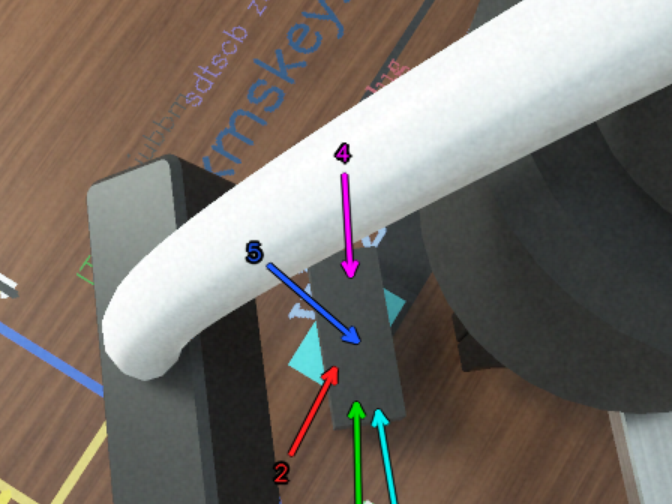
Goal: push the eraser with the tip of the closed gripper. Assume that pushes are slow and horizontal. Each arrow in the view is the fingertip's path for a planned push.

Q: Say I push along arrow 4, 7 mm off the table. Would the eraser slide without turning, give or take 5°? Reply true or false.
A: true
